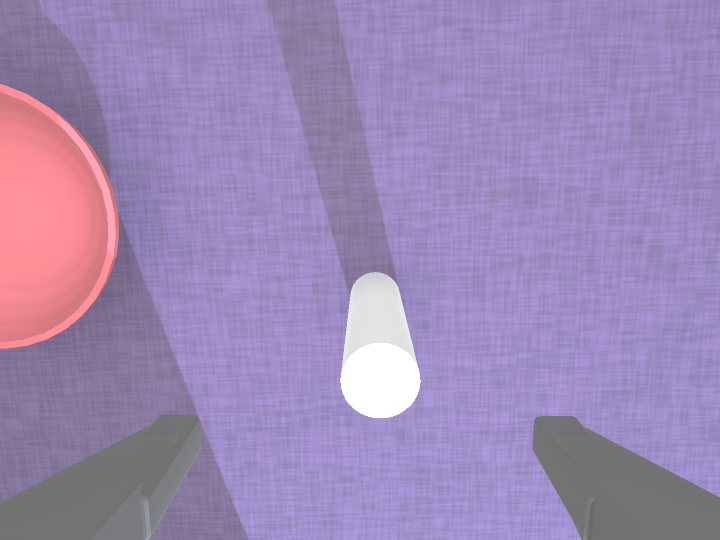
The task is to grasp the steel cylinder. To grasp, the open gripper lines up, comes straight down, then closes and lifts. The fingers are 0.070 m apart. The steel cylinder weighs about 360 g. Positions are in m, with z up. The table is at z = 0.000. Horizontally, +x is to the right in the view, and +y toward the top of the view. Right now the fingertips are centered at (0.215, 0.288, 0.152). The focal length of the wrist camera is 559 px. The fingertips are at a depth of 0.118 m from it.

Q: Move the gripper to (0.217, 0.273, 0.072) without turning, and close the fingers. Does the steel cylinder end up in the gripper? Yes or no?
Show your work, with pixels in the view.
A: Open fingertips: (273, 364) and (469, 364)
Their height above the table: 0.072 m
Way in: clear.
The fingers overlap it by 0.032 m from their tips.
Width at the pads: 0.022 m
Once gripped, the pads press on it about 15° from head-on.
Weight: about 360 g
Center of mass: (377, 328), 0.007 m horizontally from the middle of where it's gripped
The pads can hold that.
Answer: Yes
